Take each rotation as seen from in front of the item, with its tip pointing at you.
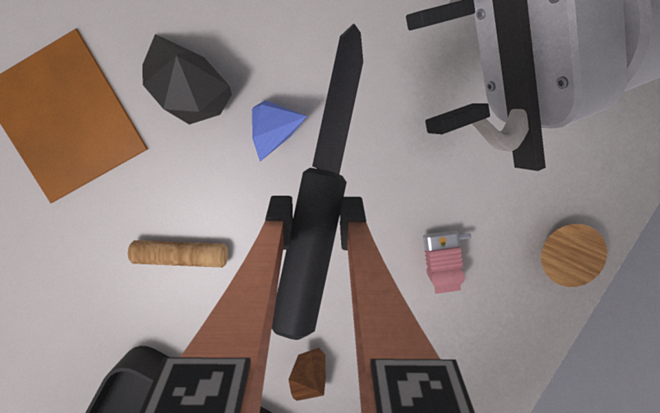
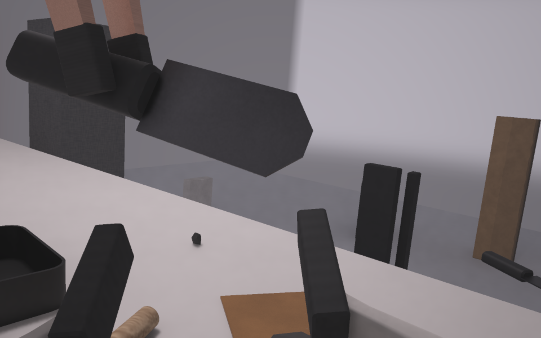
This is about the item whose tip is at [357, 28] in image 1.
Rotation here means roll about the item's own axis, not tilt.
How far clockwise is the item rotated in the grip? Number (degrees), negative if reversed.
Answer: 22
